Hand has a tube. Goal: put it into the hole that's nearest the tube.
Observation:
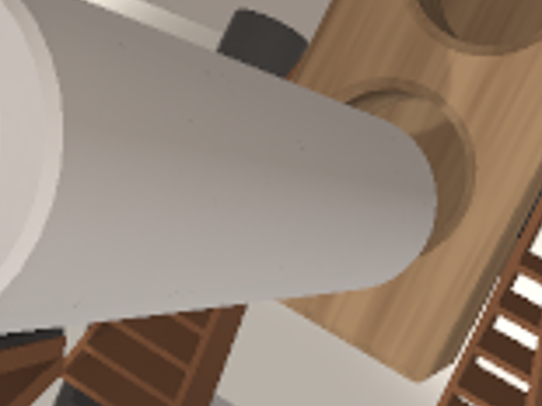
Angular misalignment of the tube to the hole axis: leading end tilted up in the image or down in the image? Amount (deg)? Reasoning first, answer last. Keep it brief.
Leading end at (348, 201)
50 mm back along its center line: (240, 187)
If it were straight, that would be at (231, 201)
The difference has a component of 15.0 px up in the image
At about 8.19 px/mm, that's 15.0 / 8.19 = 1.8 mm
Its back end leans asin(1.8 / 50) = 2° that way, so its leading end points down in the image
So: 2° down
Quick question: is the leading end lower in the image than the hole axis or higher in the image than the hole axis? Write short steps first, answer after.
Leading end at (348, 201), hole at (383, 170)
Gap along the axis ≈ 21.6 mm
Pushed straight in, it lands at (384, 201)
Its miss has a component of 30.7 px down in the image
Scale that way ≈ 5.7 px/mm
Offset = 30.7 / 5.7 = 5.4 mm
So: lower
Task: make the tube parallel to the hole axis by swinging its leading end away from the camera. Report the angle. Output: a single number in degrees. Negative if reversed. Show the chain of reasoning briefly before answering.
Leading end at (348, 201)
50 mm back along its center line: (240, 187)
If it were straight, that would be at (231, 201)
The difference has a component of 8.3 px towards the camera
At about 7.6 px/mm, that's 8.3 / 7.6 = 1.1 mm
Its back end leans asin(1.1 / 50) = 1° that way, so its leading end points away from the camera
So: -1
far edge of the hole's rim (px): (306, 167)
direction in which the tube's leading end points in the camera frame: [0.33, 0.06, 0.94]
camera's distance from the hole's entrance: 22.1 cm
